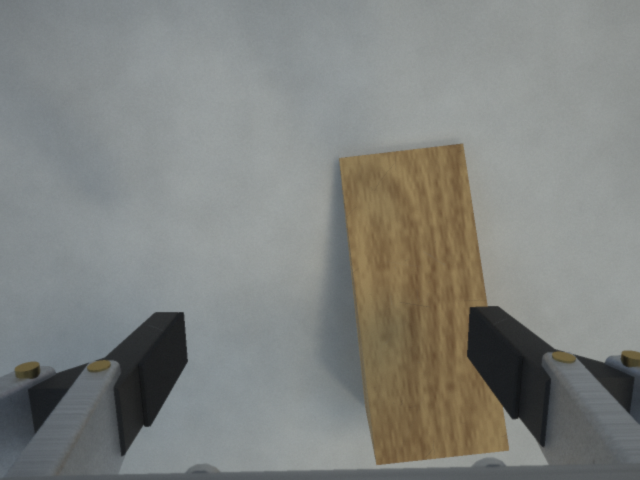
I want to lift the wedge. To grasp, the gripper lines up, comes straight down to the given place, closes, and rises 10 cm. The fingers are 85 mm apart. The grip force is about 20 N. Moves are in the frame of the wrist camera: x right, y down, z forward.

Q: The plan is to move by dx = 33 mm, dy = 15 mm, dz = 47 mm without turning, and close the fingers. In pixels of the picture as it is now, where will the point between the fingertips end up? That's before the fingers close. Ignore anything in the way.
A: (407, 348)

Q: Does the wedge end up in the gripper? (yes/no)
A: yes

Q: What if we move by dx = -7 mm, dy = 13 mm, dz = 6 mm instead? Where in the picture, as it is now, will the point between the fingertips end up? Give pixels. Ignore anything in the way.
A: (303, 372)

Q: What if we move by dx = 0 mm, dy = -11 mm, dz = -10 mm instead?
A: (328, 301)

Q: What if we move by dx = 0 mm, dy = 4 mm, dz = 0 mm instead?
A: (327, 346)

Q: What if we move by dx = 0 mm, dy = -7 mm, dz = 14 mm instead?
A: (326, 304)

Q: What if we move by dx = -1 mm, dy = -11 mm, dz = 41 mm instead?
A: (322, 285)

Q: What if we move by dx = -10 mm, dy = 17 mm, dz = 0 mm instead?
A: (292, 389)
